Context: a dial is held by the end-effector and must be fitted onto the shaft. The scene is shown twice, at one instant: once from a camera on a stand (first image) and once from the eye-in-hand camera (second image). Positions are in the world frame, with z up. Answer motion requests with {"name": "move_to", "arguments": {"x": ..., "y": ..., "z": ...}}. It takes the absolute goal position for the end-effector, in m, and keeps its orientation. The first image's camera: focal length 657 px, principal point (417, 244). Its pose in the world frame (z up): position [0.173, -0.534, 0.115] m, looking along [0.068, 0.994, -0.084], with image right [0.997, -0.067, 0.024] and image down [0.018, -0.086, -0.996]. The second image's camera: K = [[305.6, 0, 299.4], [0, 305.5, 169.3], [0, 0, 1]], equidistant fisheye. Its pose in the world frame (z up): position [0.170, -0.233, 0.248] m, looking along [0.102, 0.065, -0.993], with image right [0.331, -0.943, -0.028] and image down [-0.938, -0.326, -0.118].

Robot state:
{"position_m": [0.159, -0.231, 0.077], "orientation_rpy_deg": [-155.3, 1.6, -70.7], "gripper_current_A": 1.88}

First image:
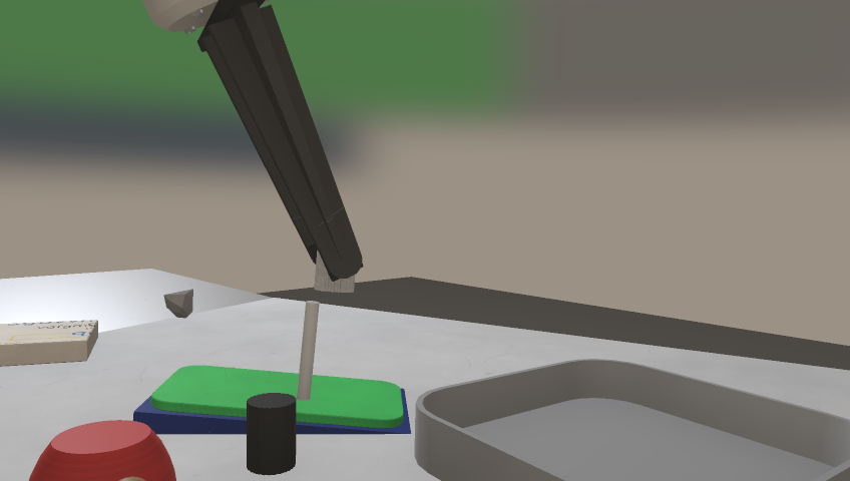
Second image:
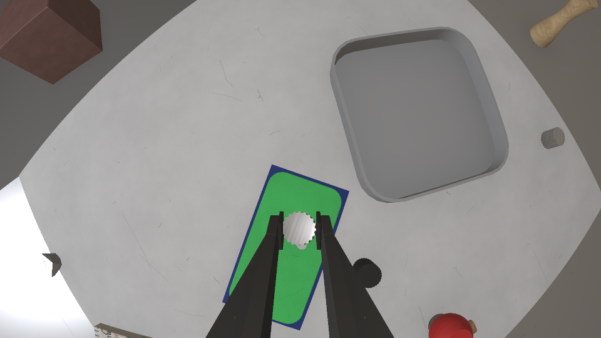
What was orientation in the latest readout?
[-155.3, 1.6, -70.7]
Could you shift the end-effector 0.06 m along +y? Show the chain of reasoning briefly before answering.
Now at [0.159, -0.231, 0.077]
Move by [0.000, 0.060, 0.000]
x: 0.159 + 0.000 = 0.159
y: -0.231 + 0.060 = -0.171
z: 0.077 + 0.000 = 0.077
So: {"name": "move_to", "arguments": {"x": 0.159, "y": -0.171, "z": 0.077}}
